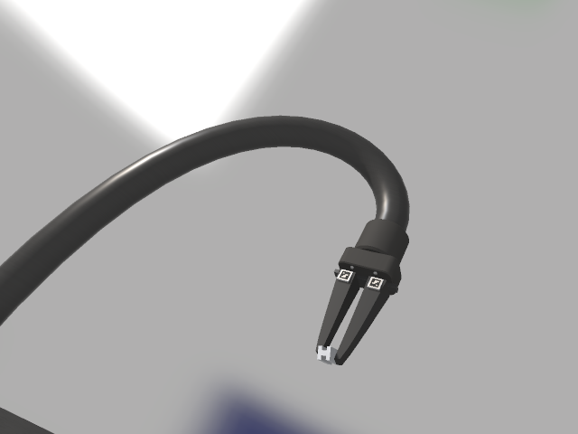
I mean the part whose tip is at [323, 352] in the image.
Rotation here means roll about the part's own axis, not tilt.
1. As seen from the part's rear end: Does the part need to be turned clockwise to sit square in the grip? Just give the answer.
No
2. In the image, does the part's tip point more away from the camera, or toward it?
Toward
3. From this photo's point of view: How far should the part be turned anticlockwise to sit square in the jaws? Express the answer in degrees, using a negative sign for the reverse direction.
-15
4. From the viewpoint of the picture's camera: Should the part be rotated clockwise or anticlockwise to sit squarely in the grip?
Clockwise
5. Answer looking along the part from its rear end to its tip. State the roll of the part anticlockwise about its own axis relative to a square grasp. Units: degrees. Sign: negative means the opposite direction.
-15
